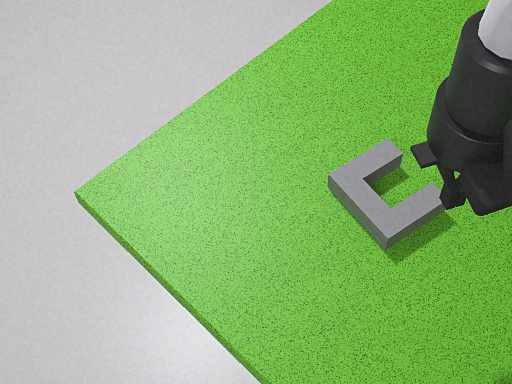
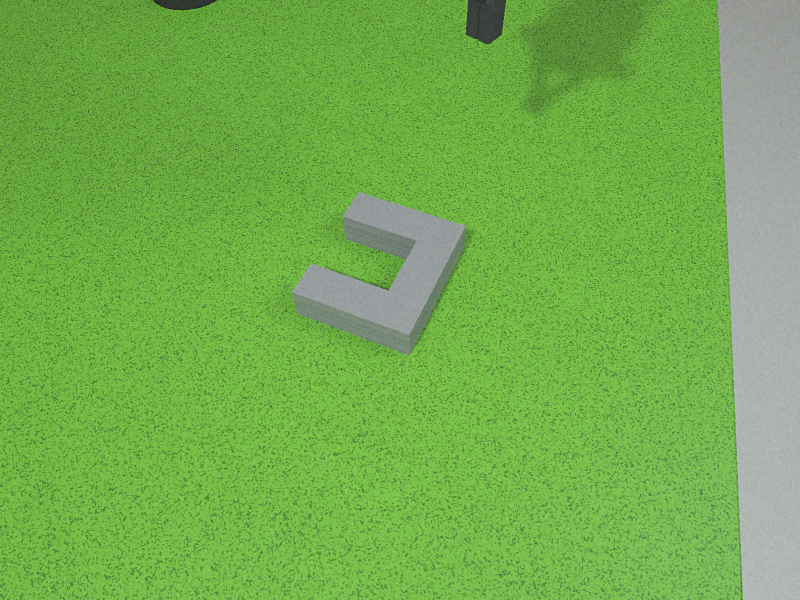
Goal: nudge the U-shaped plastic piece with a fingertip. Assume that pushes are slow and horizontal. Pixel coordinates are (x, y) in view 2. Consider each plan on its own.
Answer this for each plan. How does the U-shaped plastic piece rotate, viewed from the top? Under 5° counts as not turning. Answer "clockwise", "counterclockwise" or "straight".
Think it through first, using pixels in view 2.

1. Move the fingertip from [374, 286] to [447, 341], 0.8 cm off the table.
Center of mass: [390, 271]
Looking along the push, its line passes 1.6 cm right of the center of mass.
Pushing on the right turns it counterclockwise.
Answer: counterclockwise

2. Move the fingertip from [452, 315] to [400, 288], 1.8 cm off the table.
Center of mass: [390, 271]
Looking along the push, its line passes 1.2 cm left of the center of mass.
Pushing on the left turns it clockwise.
Answer: clockwise

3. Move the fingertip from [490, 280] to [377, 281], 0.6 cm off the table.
Center of mass: [390, 271]
Looking along the push, its line passes 0.3 cm left of the center of mass.
That leaves almost no lever to turn it.
Answer: straight

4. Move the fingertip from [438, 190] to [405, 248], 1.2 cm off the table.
Center of mass: [390, 271]
The line of the push goes through the center of mass.
That leaves almost no lever to turn it.
Answer: straight
